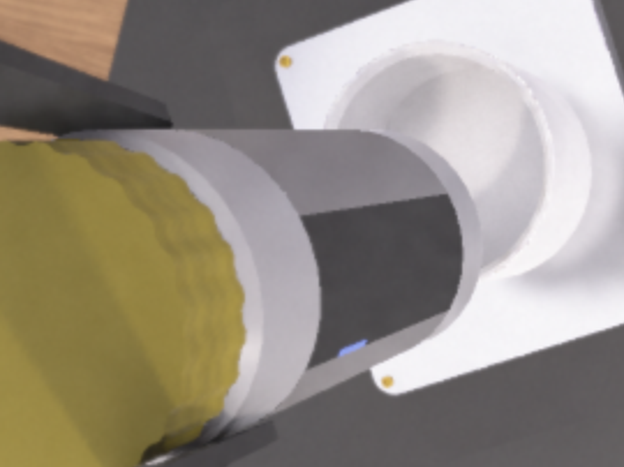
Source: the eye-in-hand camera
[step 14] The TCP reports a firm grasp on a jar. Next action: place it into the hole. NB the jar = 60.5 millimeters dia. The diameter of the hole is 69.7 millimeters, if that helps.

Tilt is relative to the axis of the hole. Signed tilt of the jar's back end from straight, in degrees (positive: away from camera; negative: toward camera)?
+4.0°
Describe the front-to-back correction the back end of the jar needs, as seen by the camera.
Leaning toward the camera
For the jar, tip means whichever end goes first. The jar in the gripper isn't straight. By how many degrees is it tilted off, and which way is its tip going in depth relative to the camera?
4.0°, tip toward the camera
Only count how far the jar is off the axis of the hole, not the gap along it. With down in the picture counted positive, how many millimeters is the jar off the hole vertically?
22 mm
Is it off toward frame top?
No
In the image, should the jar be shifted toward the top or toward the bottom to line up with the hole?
Toward the top
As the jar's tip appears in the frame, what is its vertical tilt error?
Tip tilted up
